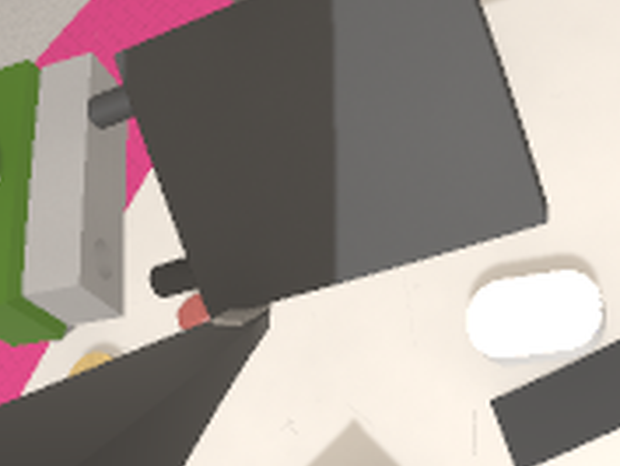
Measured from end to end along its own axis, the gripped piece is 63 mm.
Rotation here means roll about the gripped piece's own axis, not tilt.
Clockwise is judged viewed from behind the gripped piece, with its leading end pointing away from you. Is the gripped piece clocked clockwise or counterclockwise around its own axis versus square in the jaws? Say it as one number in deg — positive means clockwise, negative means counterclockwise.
-10
